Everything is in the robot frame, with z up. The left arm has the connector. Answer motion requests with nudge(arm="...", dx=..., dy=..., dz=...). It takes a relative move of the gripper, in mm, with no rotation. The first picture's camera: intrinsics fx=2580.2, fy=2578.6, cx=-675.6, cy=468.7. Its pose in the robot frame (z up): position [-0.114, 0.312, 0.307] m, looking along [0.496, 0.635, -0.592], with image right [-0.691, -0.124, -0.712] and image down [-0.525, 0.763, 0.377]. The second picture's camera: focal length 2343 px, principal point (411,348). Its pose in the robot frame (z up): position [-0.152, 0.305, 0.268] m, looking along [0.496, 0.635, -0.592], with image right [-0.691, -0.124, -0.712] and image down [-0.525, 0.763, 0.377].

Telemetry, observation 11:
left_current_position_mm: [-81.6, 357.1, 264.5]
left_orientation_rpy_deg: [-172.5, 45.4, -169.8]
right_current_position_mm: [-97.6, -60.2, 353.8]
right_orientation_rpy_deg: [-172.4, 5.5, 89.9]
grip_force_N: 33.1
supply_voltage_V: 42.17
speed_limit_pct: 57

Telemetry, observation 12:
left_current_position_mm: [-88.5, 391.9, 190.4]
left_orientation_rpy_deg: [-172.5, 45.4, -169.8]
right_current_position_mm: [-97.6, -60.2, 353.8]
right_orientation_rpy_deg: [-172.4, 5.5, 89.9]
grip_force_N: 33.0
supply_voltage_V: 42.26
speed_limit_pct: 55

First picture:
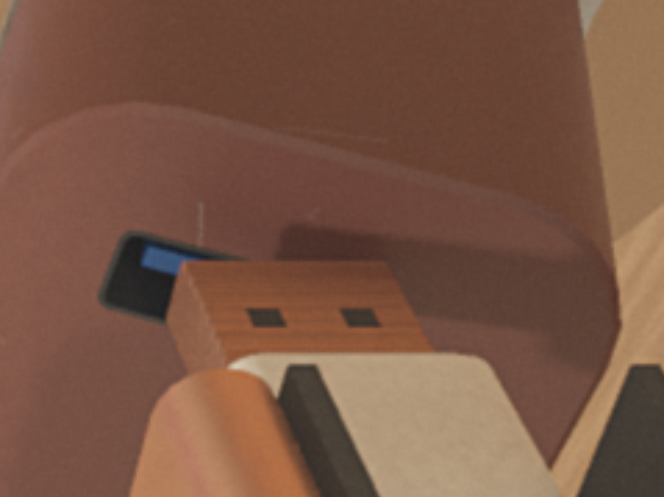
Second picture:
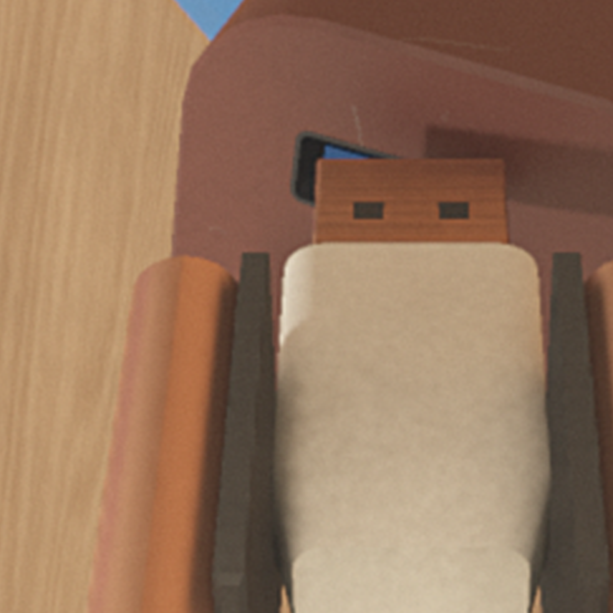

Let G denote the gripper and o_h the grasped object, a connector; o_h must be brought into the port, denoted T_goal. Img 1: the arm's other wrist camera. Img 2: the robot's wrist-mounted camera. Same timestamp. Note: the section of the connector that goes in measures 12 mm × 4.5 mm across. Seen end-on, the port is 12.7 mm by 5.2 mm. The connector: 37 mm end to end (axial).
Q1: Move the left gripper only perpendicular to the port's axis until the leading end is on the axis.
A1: nudge(arm="left", dx=2.0, dy=3.3, dz=1.1)
